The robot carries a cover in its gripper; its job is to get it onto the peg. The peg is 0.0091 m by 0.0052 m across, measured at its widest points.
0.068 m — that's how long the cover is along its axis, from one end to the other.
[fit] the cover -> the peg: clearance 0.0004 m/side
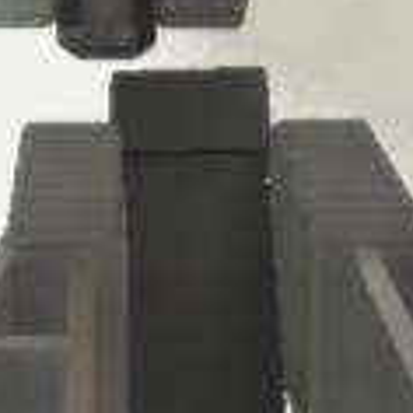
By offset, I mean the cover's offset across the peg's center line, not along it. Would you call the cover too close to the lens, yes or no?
No
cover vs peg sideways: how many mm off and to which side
6.9 mm, right
